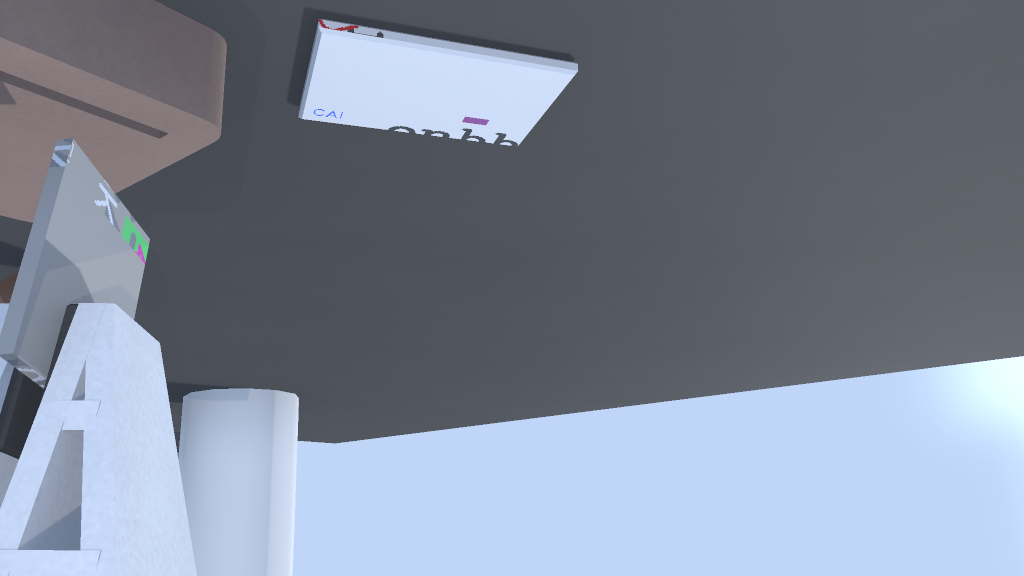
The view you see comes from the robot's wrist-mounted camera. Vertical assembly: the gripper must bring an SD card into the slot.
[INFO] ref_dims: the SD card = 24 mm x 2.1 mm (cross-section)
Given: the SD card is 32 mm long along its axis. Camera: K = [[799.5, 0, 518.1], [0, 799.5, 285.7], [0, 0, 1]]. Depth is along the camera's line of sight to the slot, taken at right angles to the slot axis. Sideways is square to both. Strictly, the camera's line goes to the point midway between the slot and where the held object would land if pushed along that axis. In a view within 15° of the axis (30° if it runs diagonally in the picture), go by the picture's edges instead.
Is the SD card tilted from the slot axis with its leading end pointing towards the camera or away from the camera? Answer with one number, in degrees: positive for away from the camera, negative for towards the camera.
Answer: 13

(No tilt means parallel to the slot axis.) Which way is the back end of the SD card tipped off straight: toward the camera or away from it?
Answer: The back end is tipped toward the camera.

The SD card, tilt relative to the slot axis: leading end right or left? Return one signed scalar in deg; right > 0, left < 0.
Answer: 6

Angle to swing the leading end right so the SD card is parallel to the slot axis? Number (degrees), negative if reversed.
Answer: -6

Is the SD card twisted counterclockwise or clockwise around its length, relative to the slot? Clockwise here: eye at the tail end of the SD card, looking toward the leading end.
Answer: clockwise

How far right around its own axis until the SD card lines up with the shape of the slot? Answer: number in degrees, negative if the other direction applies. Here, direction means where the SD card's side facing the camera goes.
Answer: -36

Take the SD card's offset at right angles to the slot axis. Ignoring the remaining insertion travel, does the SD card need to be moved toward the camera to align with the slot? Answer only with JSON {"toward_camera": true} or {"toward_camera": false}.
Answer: {"toward_camera": true}

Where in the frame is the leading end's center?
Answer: (108, 192)

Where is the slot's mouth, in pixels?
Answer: (85, 107)

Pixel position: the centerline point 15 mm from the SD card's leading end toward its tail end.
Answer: (87, 280)

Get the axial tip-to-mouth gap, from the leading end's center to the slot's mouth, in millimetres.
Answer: 12.0 mm

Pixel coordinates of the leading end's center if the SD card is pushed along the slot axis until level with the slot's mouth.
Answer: (116, 119)
